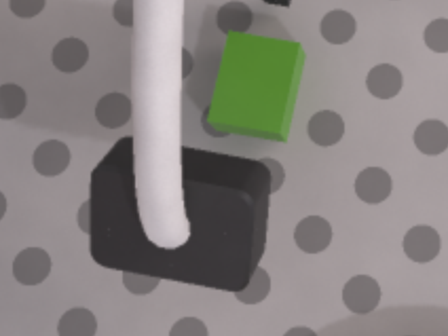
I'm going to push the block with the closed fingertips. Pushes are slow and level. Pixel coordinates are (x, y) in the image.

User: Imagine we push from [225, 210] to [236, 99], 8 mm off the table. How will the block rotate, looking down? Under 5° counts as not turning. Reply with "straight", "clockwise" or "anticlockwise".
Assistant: clockwise
